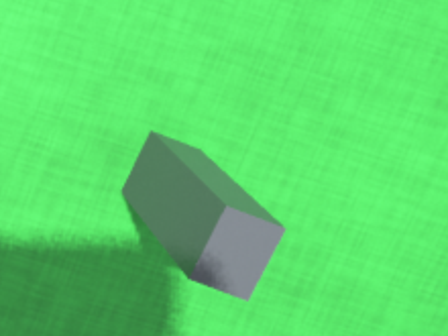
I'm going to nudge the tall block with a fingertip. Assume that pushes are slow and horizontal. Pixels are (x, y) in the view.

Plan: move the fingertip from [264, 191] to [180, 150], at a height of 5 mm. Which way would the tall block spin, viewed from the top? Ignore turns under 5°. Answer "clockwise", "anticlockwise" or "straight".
anticlockwise
